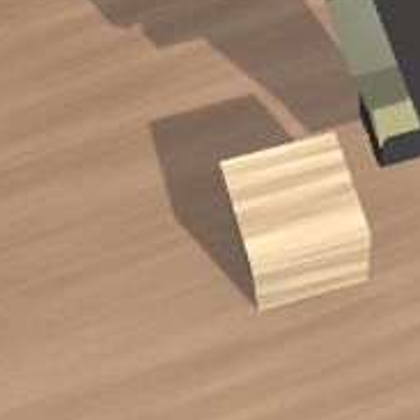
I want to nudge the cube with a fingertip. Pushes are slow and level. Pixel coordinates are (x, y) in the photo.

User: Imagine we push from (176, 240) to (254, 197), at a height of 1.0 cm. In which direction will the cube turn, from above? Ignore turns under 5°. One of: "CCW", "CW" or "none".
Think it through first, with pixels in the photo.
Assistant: In the photo, it goes mostly right.
The center of mass is at (295, 223). Projected to the push's height, it's at (296, 230).
The push's line passes above the center of mass.
Pushing right, above the center of mass, turns it clockwise.
Answer: CW
